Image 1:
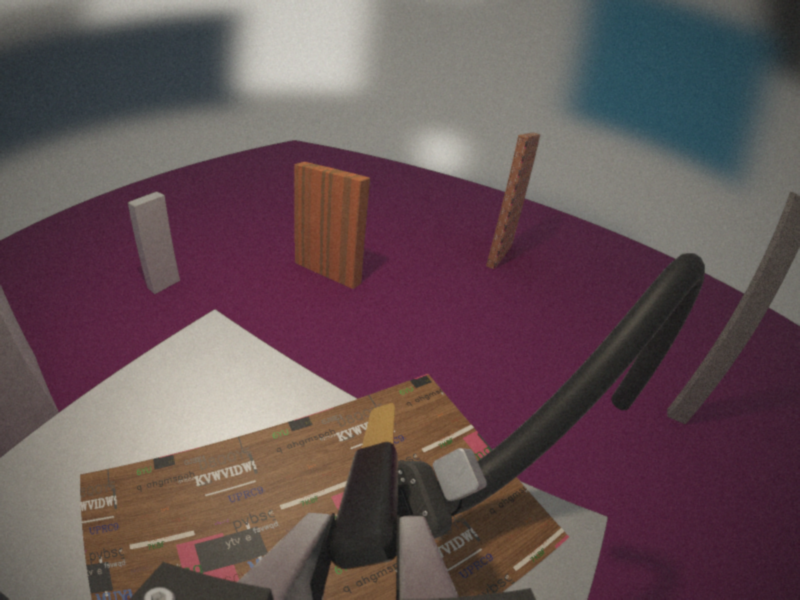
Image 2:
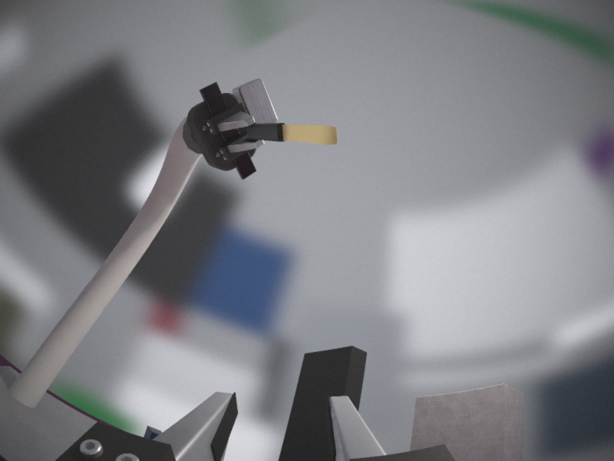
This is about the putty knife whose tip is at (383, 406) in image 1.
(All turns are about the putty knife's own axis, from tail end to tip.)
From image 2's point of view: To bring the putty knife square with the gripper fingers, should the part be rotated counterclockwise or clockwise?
counterclockwise
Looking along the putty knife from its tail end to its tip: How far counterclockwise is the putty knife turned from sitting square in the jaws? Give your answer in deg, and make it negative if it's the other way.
18
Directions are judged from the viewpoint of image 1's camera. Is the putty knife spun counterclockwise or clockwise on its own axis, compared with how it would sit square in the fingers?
counterclockwise
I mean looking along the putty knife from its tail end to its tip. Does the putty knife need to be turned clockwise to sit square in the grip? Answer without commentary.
yes
